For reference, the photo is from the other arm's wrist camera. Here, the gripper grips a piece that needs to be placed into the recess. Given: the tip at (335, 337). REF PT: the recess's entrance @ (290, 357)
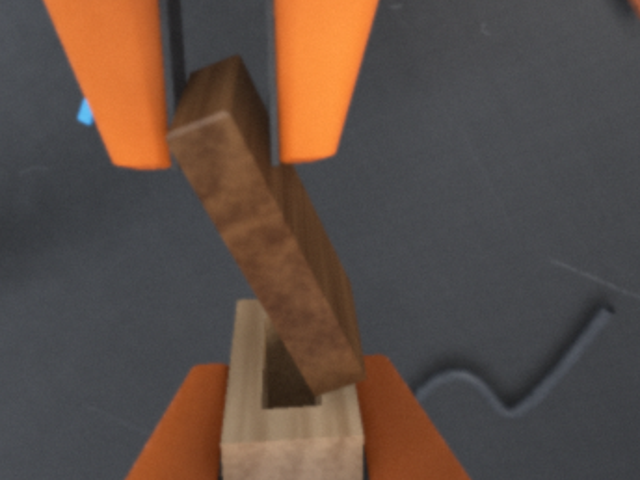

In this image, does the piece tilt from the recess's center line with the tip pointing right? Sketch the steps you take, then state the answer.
Tip at (335, 337)
30 mm back along its center line: (262, 197)
If it were straight, that would be at (335, 168)
The difference has a component of 73.0 px left
At about 6.78 px/mm, that's 73.0 / 6.78 = 10.8 mm
Its tail end leans asin(10.8 / 30) = 21° that way, so its tip points right
Answer: yes

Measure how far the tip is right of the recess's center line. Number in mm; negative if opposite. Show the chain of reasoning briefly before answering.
Tip at (335, 337), recess at (290, 357)
Gap along the axis ≈ 2.8 mm
Pushed straight in, it lands at (335, 351)
Its miss has a component of 45.3 px right
Scale that way ≈ 6.07 px/mm
Offset = 45.3 / 6.07 = 7.5 mm
Answer: +7.5

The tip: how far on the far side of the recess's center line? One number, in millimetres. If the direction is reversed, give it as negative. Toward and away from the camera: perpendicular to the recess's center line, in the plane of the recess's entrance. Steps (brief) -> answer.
Tip at (335, 337), recess at (290, 357)
Gap along the axis ≈ 2.8 mm
Pushed straight in, it lands at (335, 351)
Its miss has a component of 4.7 px away from the camera
Scale that way ≈ 4.46 px/mm
Offset = 4.7 / 4.46 = 1.1 mm
Answer: +1.1

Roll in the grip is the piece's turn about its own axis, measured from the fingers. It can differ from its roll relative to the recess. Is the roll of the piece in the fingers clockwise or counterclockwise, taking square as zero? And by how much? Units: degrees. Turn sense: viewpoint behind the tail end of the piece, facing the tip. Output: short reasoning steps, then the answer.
Across its tip, its midline runs from (315, 344) to (356, 330)
Square in the fingers, that would run from (315, 344) to (356, 329)
So it's rolled about 1° clockwise
Answer: clockwise, 1°

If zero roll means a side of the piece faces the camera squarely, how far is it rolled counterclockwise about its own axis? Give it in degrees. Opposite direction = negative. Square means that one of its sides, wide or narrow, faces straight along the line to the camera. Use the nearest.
-17

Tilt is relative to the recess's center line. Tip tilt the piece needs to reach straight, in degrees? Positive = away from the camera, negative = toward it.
-10°

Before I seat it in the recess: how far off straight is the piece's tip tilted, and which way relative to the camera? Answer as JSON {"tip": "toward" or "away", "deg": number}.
{"tip": "away", "deg": 10}
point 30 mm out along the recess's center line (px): (286, 188)
